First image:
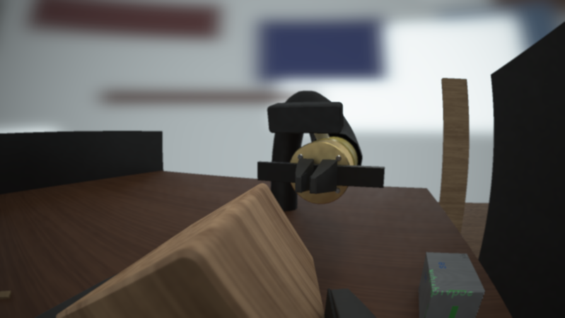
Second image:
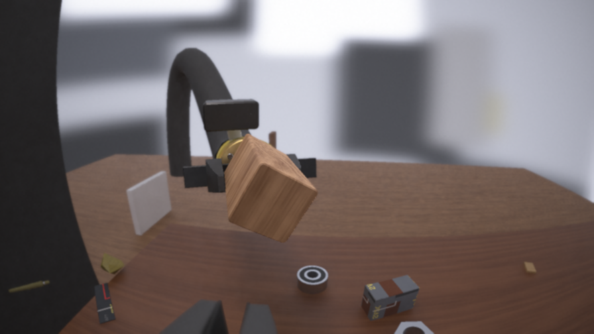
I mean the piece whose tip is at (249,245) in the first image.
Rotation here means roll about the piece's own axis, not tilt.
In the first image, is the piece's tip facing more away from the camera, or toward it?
Away

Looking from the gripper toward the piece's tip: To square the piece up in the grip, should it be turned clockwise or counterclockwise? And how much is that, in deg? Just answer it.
Clockwise, 31°
